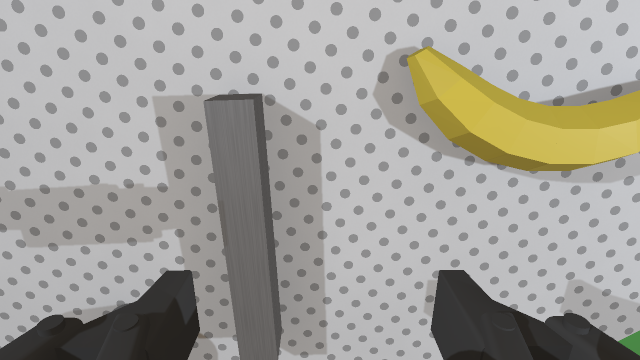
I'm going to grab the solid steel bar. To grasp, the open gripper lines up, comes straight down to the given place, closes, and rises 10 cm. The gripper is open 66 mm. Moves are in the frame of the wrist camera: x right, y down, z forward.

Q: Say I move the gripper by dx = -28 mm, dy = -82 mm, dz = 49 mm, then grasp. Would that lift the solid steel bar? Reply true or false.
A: false

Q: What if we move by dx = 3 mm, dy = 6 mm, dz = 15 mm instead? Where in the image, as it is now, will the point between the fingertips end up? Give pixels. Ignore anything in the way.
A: [326, 302]

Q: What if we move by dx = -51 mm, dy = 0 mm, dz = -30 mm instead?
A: [45, 357]
